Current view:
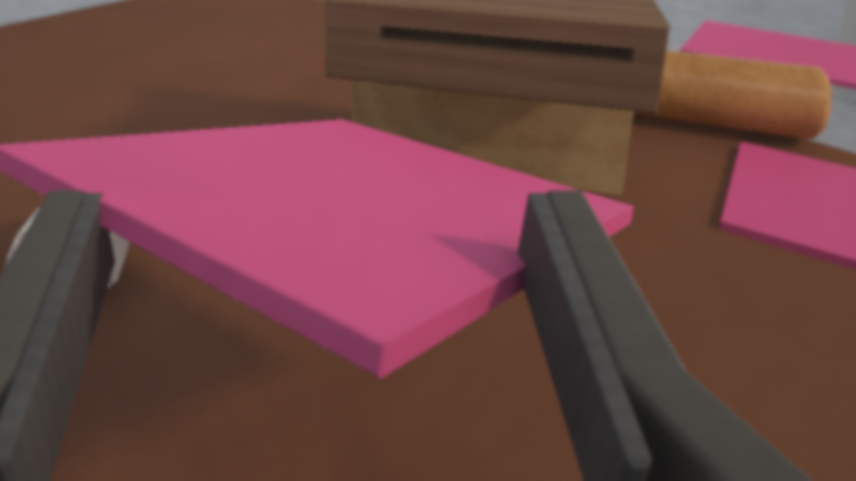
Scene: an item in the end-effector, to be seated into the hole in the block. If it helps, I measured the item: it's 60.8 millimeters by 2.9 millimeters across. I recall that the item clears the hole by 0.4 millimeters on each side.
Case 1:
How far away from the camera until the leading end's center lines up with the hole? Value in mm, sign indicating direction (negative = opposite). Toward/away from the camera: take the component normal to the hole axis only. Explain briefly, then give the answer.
Leading end at [468, 164], hole at [501, 43]
Gap along the axis ≈ 47.6 mm
Pushed straight in, it lands at [482, 76]
Its miss has a component of 35.4 px away from the camera
Scale that way ≈ 3.71 px/mm
Offset = 35.4 / 3.71 = 9.5 mm
=> -9.5
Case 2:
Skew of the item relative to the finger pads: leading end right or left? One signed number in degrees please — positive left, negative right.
-37
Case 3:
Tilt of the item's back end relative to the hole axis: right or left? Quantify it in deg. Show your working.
Leading end at [468, 164]
50 mm back along its center line: [315, 196]
If it were straight, that would be at [439, 345]
The difference has a component of 144.4 px left
At about 7.43 px/mm, that's 144.4 / 7.43 = 19.4 mm
Its back end leans asin(19.4 / 50) = 23° that way, so its leading end points right
=> 23° left
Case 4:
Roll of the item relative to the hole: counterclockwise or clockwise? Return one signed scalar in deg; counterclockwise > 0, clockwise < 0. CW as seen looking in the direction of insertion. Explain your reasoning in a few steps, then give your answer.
Across its leading end, its midline runs from [466, 171] to [469, 157]
Matched to the hole, that would run from [467, 172] to [469, 157]
So it's rolled about 2° clockwise
=> -2
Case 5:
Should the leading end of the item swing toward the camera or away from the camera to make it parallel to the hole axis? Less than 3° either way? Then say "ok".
Toward
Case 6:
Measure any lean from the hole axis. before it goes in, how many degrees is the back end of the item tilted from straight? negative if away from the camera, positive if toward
+18°
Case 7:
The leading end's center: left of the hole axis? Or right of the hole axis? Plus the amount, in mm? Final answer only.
3.5 mm left
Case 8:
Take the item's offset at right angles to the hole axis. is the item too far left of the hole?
yes
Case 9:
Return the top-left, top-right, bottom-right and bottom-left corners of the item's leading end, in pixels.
[343, 119], [633, 206], [630, 223], [340, 132]
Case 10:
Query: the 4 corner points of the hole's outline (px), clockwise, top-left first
[380, 25], [634, 48], [632, 62], [379, 39]
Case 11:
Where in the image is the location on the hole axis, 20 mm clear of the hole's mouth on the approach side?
[498, 71]
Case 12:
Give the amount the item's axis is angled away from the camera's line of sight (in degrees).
26
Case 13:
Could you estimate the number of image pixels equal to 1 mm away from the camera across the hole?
3.8
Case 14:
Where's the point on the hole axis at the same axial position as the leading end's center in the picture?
[492, 123]
